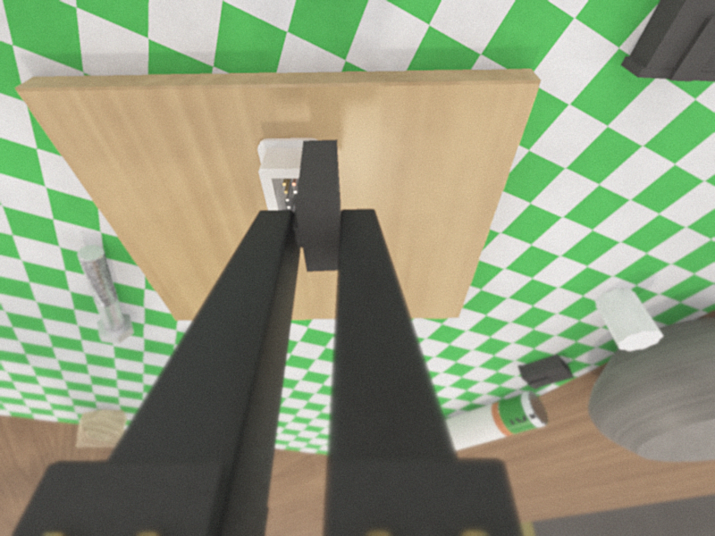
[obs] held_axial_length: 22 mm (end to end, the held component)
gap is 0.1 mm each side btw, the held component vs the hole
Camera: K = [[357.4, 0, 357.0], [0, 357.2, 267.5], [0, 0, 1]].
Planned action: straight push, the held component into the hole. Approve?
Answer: No. Swing the held component's rear end 2° to the left, pivoting on its leading end. Shift the held component 6.5 mm to the left and 13.6 mm further from the camera. Then guide it straight in.
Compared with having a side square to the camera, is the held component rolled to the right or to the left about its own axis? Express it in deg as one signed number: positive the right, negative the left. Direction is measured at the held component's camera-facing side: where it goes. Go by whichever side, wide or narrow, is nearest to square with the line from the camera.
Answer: -7
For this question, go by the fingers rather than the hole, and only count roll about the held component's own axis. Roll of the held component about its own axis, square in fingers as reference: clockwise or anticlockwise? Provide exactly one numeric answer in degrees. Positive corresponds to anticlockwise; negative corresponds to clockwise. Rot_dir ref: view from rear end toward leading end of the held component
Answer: 0
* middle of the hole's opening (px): [292, 207]
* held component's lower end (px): [323, 174]
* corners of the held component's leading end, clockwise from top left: [303, 139], [337, 138], [341, 203], [312, 205]
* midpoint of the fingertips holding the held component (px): [320, 229]
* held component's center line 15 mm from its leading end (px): [322, 214]
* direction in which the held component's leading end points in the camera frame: [-0.04, -0.74, 0.67]
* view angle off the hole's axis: 39°
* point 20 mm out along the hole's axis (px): [281, 261]
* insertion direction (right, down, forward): [0.00, -0.74, 0.67]
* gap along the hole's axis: 2.4 mm
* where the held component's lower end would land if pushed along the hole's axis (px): [324, 169]
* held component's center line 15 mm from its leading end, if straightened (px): [319, 214]
